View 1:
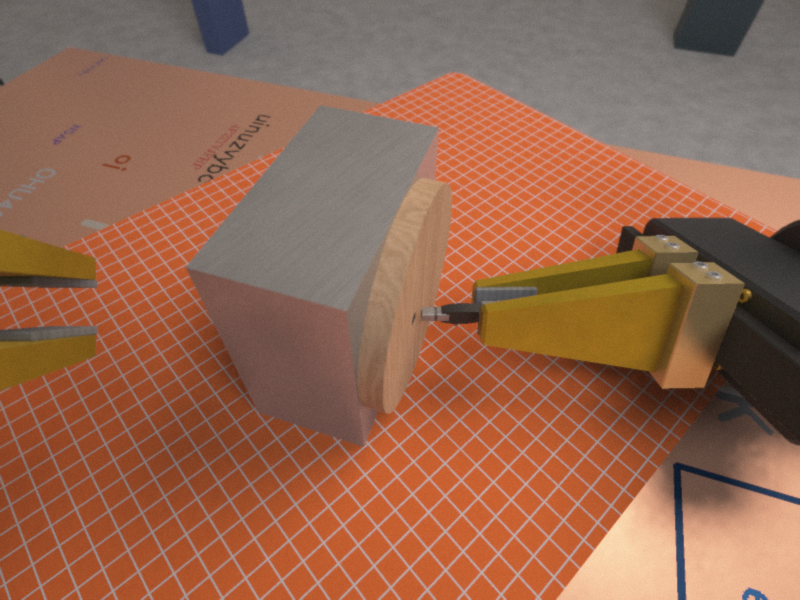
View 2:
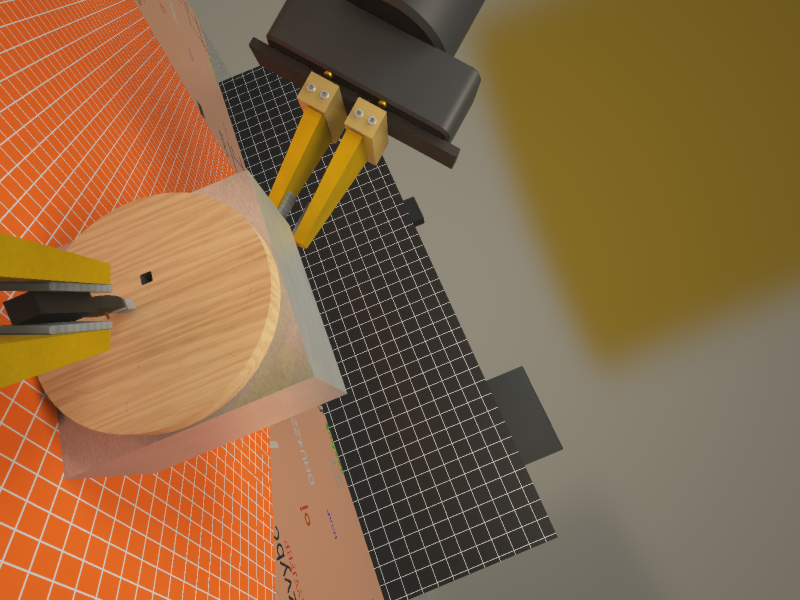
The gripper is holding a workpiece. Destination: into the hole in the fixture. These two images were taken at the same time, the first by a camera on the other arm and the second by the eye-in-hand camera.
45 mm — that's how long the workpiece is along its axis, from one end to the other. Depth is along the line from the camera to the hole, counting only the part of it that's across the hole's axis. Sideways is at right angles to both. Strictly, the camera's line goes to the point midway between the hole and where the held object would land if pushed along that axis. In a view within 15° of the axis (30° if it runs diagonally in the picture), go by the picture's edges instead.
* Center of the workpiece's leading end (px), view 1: [421, 314]
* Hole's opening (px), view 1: [413, 318]
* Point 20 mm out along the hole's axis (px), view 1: [466, 332]
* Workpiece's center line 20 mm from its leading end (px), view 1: [472, 313]
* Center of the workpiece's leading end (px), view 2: [129, 305]
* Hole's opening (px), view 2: [146, 278]
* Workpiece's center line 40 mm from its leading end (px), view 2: [37, 307]
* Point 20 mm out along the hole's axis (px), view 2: [105, 255]
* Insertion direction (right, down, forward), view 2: [0.12, 0.32, 0.94]
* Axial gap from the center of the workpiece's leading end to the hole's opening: 0.8 mm
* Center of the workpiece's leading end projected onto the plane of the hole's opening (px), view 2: [130, 306]
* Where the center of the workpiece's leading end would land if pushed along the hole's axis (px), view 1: [419, 313]

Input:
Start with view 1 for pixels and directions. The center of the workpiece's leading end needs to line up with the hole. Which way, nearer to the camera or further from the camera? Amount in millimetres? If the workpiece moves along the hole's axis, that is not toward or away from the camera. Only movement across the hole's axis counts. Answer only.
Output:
Nearer, 10.9 mm

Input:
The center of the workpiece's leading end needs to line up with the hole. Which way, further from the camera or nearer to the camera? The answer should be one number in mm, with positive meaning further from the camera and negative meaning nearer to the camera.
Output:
-10.9

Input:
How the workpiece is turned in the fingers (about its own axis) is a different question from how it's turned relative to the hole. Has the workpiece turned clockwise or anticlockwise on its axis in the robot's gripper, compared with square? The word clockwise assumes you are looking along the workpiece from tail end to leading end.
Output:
Anticlockwise

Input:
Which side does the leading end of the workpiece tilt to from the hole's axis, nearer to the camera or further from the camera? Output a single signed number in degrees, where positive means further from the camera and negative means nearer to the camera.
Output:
-12

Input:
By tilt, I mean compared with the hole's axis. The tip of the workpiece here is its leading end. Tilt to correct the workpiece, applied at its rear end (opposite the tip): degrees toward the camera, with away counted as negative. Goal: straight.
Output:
12°

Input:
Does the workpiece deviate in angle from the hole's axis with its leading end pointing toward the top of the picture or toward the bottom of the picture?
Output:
Down

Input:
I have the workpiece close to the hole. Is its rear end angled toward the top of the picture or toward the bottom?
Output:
Top

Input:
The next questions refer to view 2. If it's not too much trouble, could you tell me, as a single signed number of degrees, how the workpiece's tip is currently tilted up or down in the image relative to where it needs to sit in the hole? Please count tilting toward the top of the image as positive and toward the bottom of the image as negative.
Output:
+14°

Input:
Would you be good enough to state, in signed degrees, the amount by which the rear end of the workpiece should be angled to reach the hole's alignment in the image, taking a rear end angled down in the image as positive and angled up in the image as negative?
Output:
-14°
